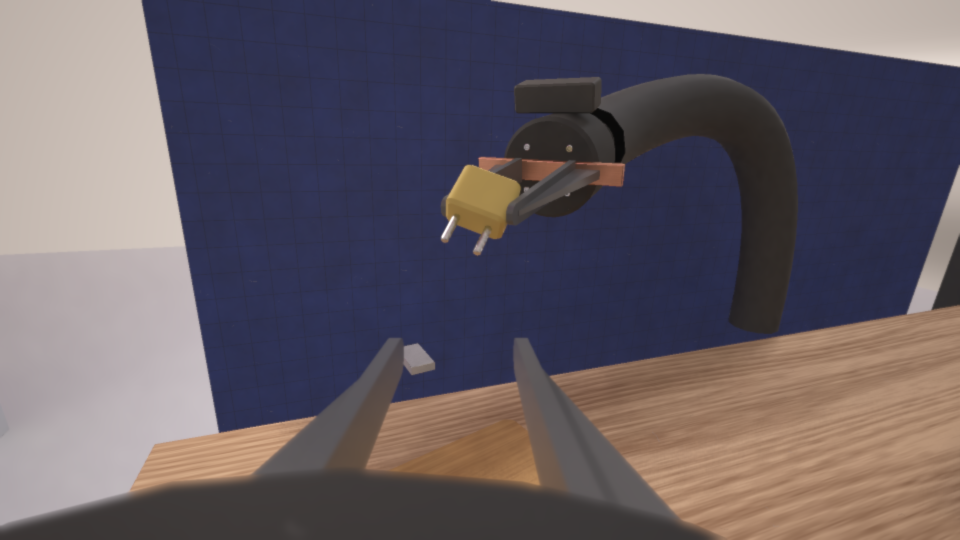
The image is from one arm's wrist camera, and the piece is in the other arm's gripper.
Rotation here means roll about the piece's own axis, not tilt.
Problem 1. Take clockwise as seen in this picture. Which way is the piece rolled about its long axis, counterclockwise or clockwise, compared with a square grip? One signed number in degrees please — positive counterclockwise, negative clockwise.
-22
